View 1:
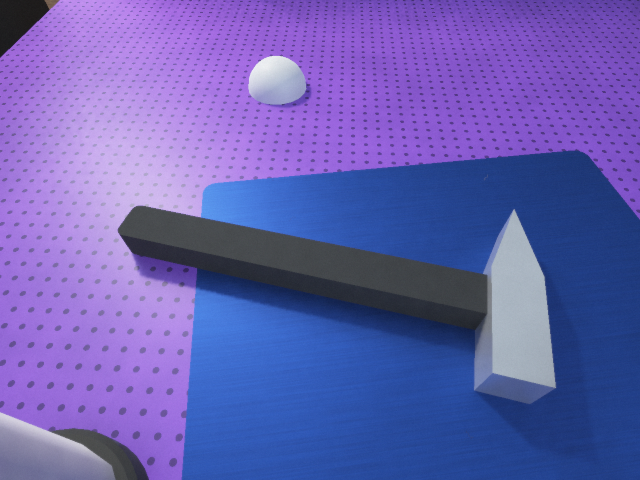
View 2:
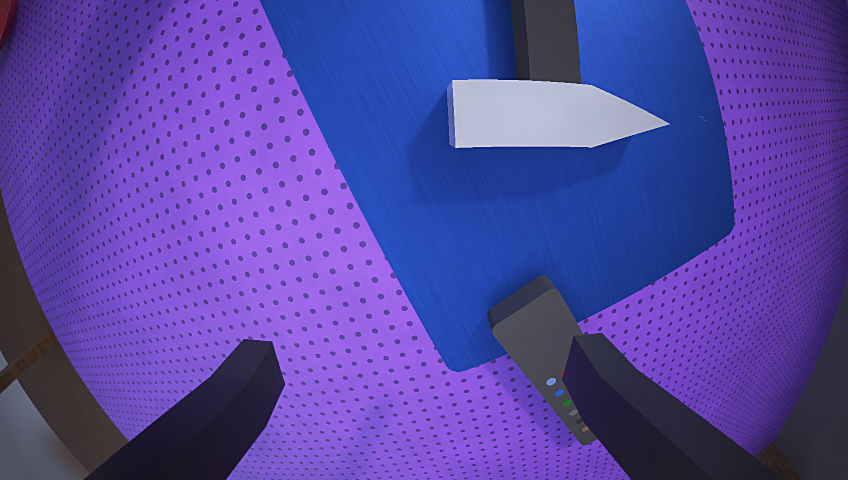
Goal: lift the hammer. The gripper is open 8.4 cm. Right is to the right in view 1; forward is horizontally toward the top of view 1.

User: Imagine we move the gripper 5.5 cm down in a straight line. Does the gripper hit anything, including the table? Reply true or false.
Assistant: false
